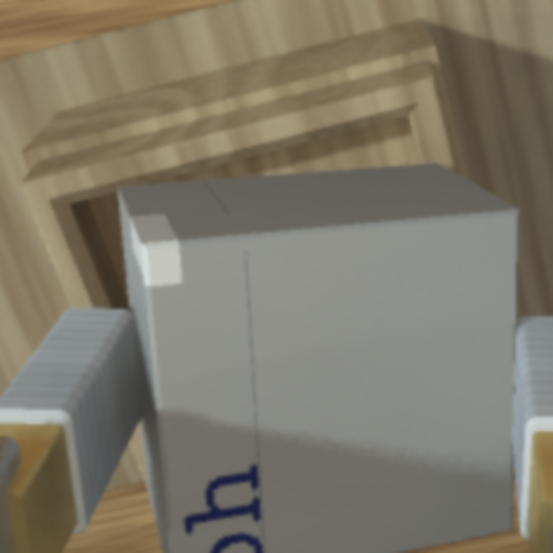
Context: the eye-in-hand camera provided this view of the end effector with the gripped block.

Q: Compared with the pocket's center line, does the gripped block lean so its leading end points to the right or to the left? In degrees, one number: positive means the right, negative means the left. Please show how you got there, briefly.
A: Leading end at [292, 324]
30 mm back along its center line: [345, 399]
If it were straight, that would be at [289, 420]
The difference has a component of 55.3 px to the right
At about 7.99 px/mm, that's 55.3 / 7.99 = 6.9 mm
Its rear end leans asin(6.9 / 30) = 13° that way, so its leading end points to the left
Answer: -13
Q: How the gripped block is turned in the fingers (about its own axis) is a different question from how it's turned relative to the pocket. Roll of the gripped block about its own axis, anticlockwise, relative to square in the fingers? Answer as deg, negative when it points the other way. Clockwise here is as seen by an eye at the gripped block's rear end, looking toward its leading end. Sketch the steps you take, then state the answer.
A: Across its leading end, its midline runs from [136, 343] to [433, 306]
Square in the fingers, that would run from [136, 340] to [433, 309]
So it's rolled about 1° anticlockwise
Answer: 1
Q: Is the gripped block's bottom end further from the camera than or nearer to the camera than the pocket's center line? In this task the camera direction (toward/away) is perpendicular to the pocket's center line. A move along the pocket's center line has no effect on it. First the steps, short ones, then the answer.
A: Leading end at [292, 324], pocket at [290, 317]
Gap along the axis ≈ 11.9 mm
Pushed straight in, it lands at [293, 294]
Its miss has a component of 23.5 px nearer to the camera
Scale that way ≈ 5.71 px/mm
Offset = 23.5 / 5.71 = 4.1 mm
Answer: Nearer
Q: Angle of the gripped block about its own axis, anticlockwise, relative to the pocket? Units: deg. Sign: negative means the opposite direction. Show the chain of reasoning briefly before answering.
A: Across its leading end, its midline runs from [136, 343] to [433, 306]
Matched to the pocket, that would run from [145, 378] to [429, 273]
So it's rolled about 14° clockwise
Answer: -14
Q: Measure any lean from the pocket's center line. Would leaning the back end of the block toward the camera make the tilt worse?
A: Yes
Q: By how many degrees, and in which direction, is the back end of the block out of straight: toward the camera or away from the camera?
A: 5°, toward the camera
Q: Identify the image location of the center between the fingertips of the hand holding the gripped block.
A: [327, 366]
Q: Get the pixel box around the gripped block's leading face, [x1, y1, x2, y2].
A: [121, 166, 434, 484]
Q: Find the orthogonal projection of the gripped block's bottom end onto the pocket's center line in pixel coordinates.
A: [289, 348]
